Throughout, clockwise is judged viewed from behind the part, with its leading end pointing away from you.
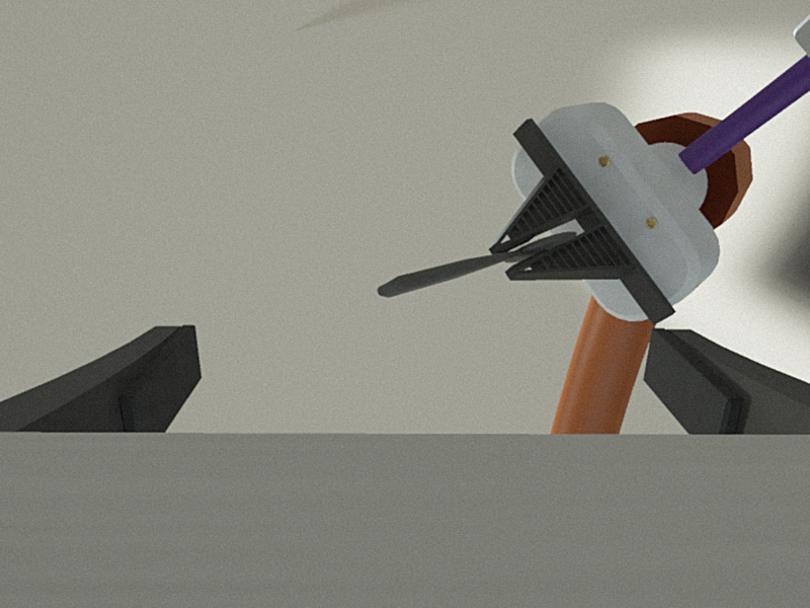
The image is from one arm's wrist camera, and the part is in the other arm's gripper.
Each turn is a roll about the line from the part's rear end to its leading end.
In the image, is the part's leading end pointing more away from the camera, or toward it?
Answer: Toward
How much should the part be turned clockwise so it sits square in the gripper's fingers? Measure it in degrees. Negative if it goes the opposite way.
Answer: 12
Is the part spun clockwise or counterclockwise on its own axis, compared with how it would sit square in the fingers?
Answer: Counterclockwise
